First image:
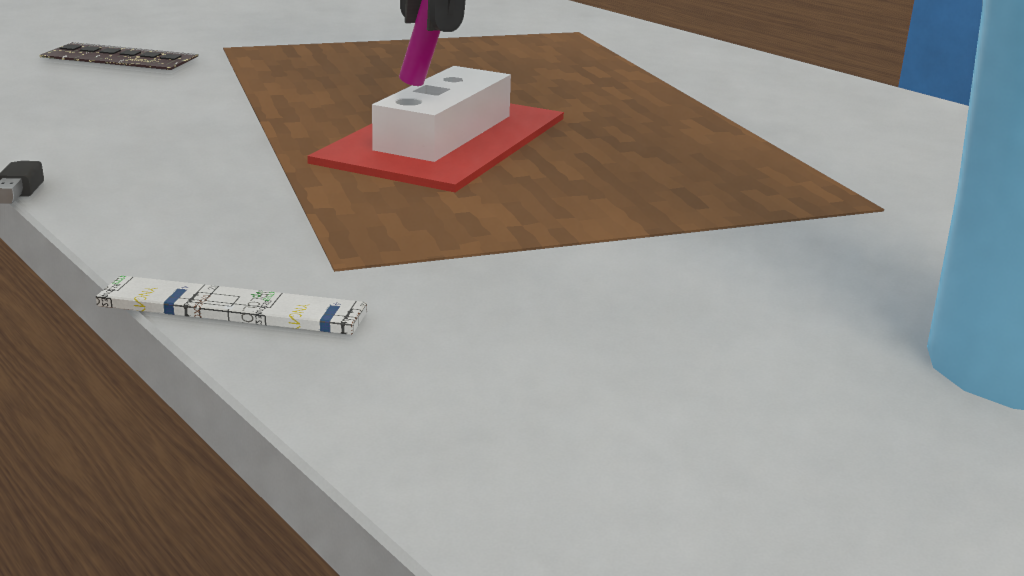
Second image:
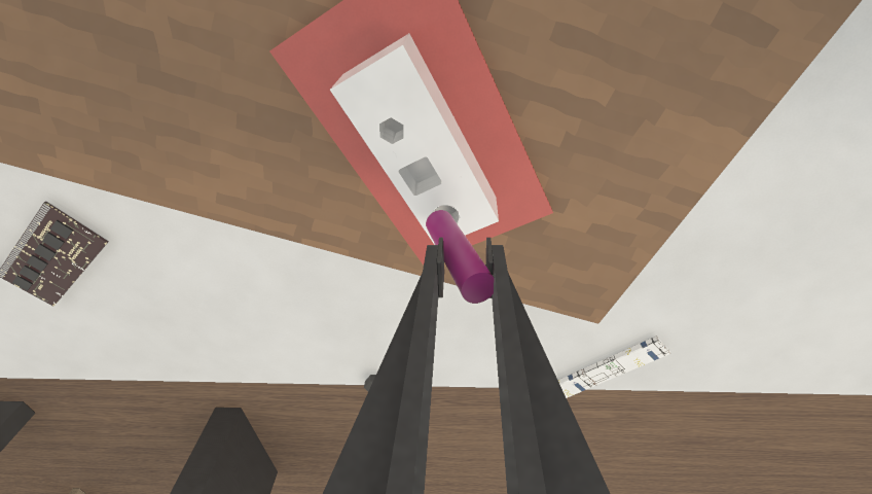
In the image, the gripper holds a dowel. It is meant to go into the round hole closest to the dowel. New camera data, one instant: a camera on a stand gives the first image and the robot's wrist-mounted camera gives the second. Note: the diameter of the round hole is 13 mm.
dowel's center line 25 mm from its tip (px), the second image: (454, 248)
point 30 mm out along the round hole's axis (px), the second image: (443, 255)
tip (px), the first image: (411, 79)
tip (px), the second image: (439, 222)
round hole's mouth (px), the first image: (408, 101)
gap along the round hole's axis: 10 mm
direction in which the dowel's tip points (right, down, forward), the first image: [-0.32, 0.78, 0.54]
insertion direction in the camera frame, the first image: [-0.04, 0.90, 0.43]
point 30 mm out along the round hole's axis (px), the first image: (408, 41)
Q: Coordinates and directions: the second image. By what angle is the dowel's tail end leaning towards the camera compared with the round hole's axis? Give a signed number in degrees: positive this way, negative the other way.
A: 9
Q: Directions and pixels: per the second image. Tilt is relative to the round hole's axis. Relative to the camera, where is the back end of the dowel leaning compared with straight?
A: Toward the camera
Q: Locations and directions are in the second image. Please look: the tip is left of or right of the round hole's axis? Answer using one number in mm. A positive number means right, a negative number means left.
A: -3
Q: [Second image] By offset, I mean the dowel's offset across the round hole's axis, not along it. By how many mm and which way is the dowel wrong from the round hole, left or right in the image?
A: 3 mm left
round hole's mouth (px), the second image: (445, 217)
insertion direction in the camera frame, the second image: [0.05, -0.60, 0.80]
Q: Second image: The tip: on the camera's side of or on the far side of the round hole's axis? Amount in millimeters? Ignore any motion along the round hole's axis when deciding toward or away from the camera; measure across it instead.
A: 3 mm to the camera's side
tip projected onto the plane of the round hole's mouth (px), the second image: (440, 211)
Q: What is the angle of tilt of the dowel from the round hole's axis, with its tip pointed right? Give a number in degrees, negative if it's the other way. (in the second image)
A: -17
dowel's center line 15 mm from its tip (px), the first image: (419, 52)
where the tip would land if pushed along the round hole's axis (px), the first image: (411, 99)
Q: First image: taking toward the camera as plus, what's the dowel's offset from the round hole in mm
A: -4 mm
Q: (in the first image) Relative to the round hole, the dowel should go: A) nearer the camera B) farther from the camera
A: A
